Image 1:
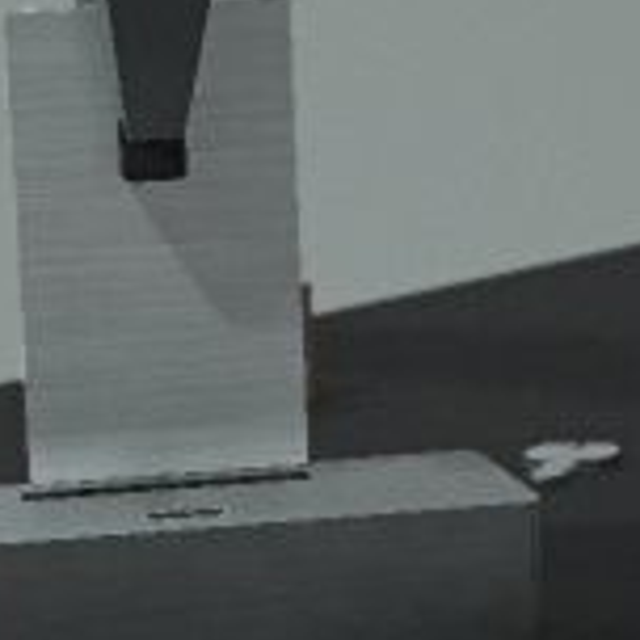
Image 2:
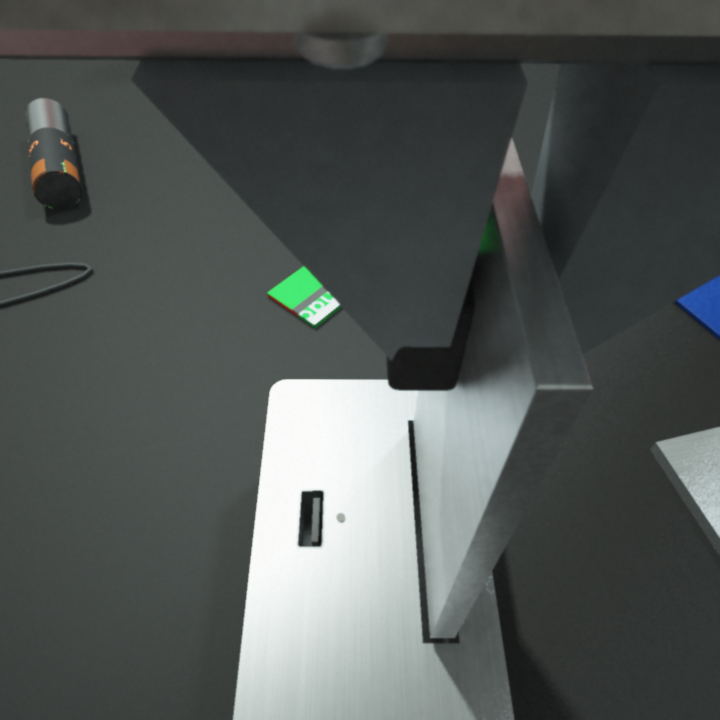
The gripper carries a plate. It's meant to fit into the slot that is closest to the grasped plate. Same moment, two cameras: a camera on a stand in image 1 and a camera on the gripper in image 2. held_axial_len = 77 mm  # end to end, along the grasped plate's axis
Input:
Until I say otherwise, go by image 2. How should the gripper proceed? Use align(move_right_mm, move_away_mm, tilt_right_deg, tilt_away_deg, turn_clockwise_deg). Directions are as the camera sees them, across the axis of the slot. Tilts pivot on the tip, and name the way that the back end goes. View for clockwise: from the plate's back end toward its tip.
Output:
align(-0.2, 0.8, 0, 0, 0)
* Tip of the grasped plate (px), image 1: [169, 472]
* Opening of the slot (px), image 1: [164, 486]
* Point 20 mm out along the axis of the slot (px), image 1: [158, 367]
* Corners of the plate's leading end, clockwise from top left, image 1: [30, 481], [303, 460], [308, 464], [32, 485]
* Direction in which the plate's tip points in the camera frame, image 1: [0.06, 0.97, 0.25]
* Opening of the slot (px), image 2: [430, 517]
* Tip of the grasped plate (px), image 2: [431, 516]
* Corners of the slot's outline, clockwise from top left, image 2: [407, 419], [436, 419], [459, 643], [422, 643]
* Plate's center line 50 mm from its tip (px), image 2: [470, 366]
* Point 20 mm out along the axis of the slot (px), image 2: [441, 471]
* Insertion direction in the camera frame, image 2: [-0.01, 0.63, 0.78]
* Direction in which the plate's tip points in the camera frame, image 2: [-0.01, 0.63, 0.78]
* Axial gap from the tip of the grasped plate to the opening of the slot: 2.3 mm
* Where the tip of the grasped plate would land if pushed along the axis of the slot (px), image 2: [430, 521]
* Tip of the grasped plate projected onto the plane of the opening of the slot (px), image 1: [169, 486]
